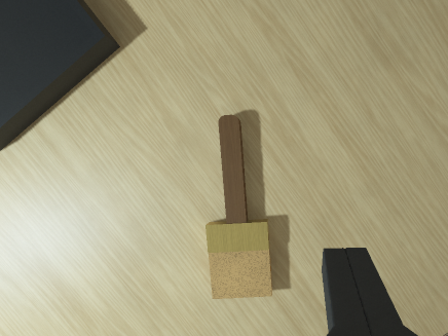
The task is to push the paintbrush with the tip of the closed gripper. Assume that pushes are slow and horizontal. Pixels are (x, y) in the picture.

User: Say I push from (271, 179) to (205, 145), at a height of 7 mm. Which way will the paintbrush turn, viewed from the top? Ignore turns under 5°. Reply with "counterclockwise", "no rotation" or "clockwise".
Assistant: counterclockwise
